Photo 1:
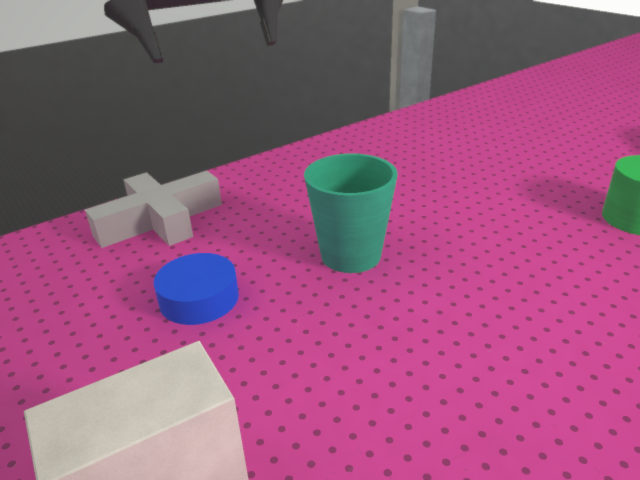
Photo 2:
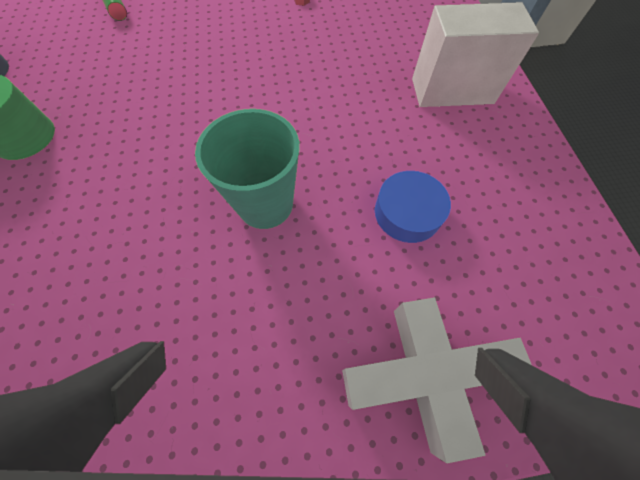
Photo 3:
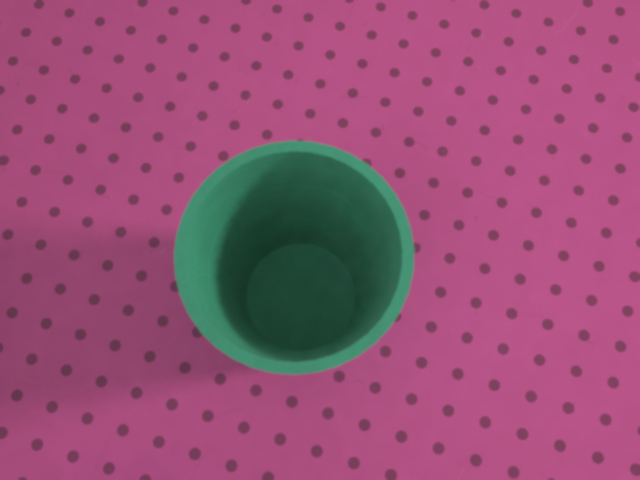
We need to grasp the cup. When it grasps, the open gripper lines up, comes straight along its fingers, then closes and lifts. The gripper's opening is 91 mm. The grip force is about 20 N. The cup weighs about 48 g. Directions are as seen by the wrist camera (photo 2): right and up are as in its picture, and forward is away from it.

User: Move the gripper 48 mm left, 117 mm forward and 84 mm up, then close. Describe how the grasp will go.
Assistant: It's held firmly, and lifts cleanly.
